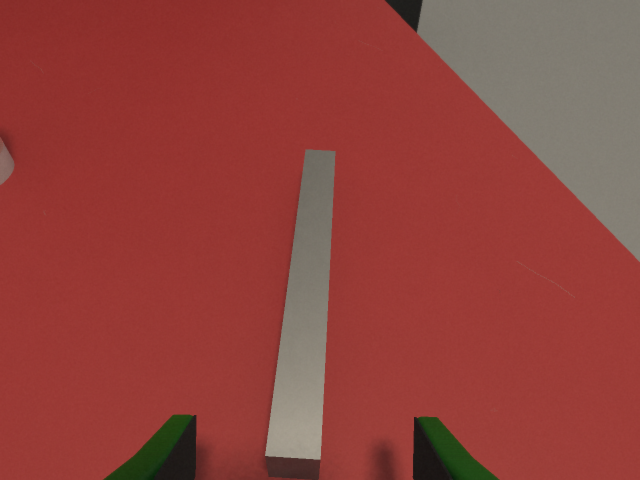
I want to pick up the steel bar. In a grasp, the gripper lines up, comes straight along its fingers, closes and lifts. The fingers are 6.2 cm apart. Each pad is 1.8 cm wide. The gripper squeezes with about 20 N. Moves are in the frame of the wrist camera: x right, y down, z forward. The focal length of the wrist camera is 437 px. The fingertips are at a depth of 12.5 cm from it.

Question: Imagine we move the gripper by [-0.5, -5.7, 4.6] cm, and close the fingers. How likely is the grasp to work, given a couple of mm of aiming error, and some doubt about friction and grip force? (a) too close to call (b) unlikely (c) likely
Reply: b

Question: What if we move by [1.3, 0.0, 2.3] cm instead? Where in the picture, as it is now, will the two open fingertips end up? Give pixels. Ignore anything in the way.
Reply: [255, 413] and [437, 414]

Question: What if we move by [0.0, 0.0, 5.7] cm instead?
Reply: [235, 380] and [383, 382]

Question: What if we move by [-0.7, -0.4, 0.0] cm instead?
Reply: [171, 430] and [388, 431]

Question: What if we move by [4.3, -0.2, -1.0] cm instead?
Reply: [349, 458] and [584, 459]

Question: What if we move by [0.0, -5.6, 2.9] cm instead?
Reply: [220, 248] and [397, 251]
